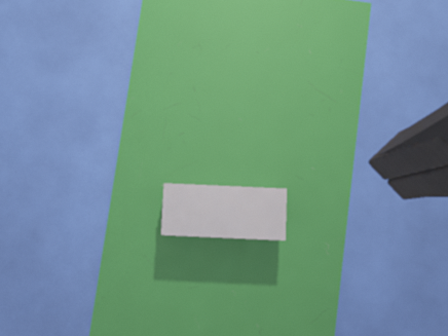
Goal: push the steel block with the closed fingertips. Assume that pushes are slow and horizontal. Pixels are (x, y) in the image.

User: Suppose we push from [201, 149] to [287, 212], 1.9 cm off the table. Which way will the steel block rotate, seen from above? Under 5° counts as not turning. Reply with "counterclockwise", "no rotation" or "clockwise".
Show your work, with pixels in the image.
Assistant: In the image, it goes mostly right.
The center of mass is at [223, 212].
The push's line passes above the center of mass.
Pushing right, above the center of mass, turns it clockwise.
Answer: clockwise
